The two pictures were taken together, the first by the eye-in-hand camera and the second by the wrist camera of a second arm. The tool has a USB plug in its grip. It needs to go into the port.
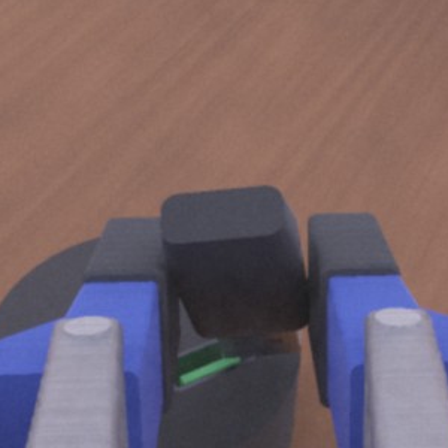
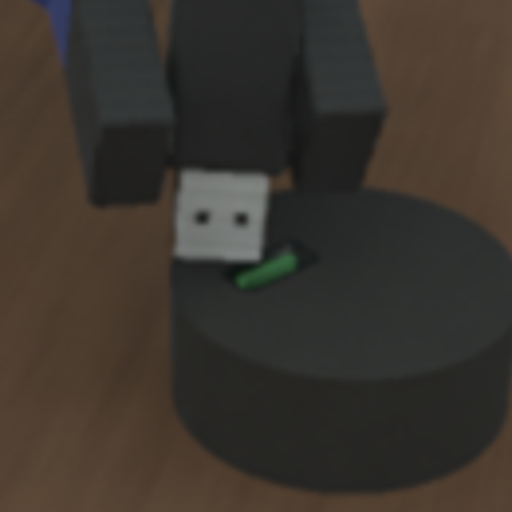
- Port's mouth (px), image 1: (207, 360)
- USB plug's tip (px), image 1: (262, 342)
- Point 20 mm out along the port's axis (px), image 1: (207, 270)
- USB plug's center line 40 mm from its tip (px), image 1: (222, 216)
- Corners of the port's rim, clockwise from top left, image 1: (162, 364), (236, 334), (252, 357), (177, 388)
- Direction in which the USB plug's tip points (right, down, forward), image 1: [0.08, 0.49, 0.87]
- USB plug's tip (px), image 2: (213, 256)
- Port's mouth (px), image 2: (270, 266)
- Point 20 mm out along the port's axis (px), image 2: (273, 137)
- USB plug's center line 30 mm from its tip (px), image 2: (234, 31)
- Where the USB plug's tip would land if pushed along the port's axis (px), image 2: (213, 276)
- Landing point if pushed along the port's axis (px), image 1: (261, 355)
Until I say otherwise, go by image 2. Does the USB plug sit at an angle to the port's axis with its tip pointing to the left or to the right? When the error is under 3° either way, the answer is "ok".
Left
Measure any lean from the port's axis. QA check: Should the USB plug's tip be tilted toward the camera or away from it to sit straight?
The tip should be tilted 20° away from the camera.
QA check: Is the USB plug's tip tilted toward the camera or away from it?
The tip is tilted 20° toward the camera.
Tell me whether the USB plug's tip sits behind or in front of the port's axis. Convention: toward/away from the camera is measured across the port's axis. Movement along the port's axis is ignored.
In front
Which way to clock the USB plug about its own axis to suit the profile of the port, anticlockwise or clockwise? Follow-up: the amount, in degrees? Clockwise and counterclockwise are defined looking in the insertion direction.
Anticlockwise, 28°
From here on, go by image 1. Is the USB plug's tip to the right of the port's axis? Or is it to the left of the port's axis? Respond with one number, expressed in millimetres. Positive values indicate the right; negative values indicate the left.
8.2
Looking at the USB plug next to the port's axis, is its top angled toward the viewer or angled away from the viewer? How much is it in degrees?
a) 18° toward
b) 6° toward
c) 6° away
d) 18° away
a
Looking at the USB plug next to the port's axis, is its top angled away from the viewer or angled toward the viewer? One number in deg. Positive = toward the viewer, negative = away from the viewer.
18
